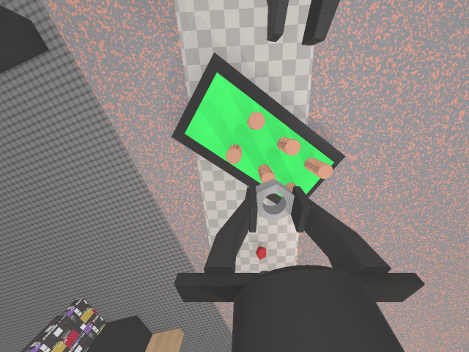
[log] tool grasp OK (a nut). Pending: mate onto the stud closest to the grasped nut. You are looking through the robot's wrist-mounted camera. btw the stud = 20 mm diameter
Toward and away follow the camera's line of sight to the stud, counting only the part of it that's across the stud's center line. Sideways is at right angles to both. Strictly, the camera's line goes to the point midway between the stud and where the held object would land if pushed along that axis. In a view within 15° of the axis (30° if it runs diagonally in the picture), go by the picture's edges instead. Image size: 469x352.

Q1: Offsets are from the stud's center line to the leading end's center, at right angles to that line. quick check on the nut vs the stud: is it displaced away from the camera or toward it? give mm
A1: toward the camera, 2 mm
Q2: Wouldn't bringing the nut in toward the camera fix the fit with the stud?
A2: No
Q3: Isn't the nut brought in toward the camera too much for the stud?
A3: Yes
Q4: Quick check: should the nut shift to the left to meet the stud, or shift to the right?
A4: It should shift to the right.
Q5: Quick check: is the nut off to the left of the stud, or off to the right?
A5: It's off to the left.
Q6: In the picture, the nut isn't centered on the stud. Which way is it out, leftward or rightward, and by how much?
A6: Leftward, 5 mm
